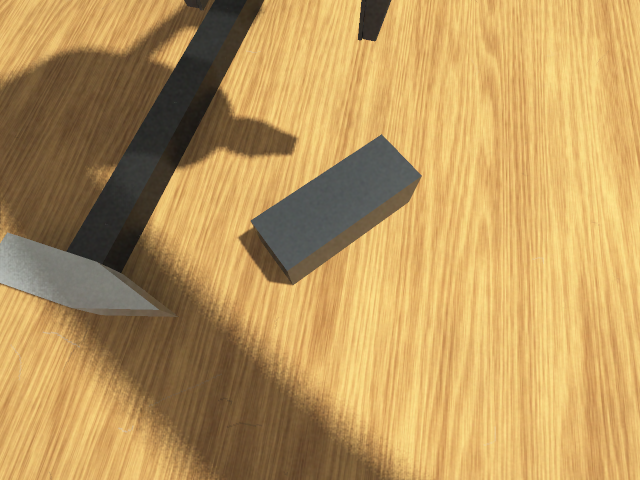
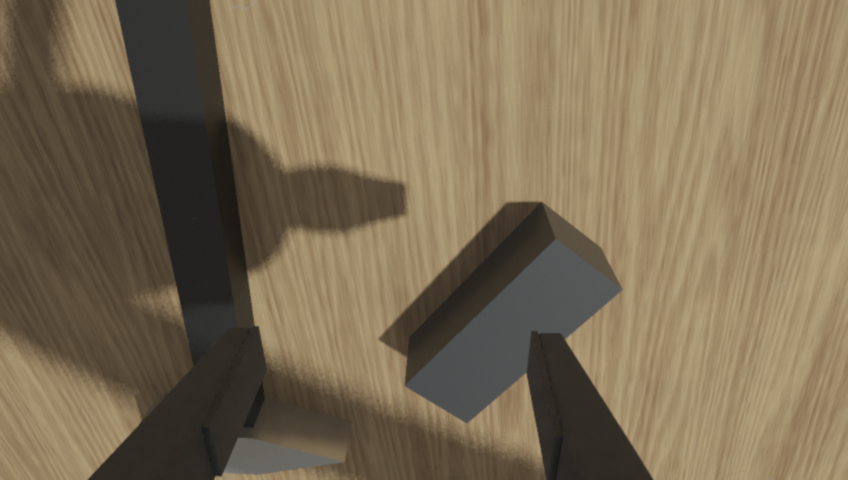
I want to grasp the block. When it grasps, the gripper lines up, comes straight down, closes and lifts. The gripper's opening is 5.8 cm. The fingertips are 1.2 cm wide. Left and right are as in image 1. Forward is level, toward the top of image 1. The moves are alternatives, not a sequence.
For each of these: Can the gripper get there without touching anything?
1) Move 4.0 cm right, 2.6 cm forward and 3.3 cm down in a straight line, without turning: Yes.
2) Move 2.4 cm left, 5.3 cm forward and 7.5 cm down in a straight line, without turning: No.
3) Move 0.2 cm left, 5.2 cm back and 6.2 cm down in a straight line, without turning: No.
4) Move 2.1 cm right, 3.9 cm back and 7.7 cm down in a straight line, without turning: No.
